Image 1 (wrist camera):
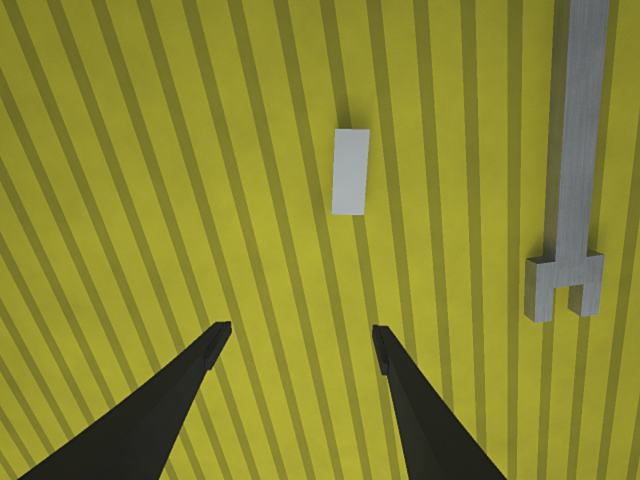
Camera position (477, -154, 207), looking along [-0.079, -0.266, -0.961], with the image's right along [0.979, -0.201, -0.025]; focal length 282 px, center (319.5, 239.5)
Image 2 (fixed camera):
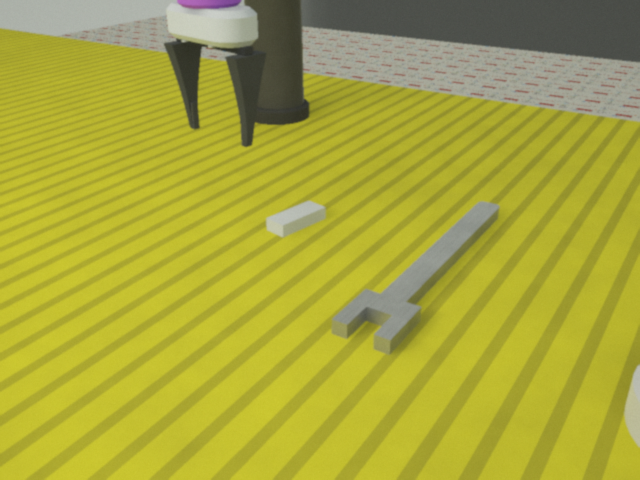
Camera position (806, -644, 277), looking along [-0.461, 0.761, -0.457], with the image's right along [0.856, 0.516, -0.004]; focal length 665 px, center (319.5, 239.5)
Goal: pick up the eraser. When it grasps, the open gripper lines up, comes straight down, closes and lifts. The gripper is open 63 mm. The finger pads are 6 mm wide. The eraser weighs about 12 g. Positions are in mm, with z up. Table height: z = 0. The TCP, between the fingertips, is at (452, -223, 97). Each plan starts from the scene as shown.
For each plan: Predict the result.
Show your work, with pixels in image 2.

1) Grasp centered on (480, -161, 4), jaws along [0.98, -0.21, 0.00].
Open fingertips: (268, 207) and (313, 225)
Their height above the table: 4 mm
Way in: clear.
The fingers overlap it by 8 mm from their tips.
Width at the pads: 21 mm
Once gripped, the pads press on it head-on.
Weight: about 12 g
Center of mass: (296, 218), 2 mm horizontally from the middle of where it's gripped
The pads can hold that.
Answer: It's held firmly, and lifts cleanly.

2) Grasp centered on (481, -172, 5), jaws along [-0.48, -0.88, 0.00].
Open fingertips: (254, 227) and (312, 212)
Their height above the table: 5 mm
Way in: a finger hits the eraser at (315, 206).
Answer: A finger hits the eraser on the way in.

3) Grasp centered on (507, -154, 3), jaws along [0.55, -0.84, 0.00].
Open fingertips: (316, 206) and (319, 234)
Their height above the table: 3 mm
Way in: clear.
The fingers overlap it by 9 mm from their tips.
They only catch its edge, so the first finger pushes it aside.
Answer: A finger catches its edge, and pushes it aside.
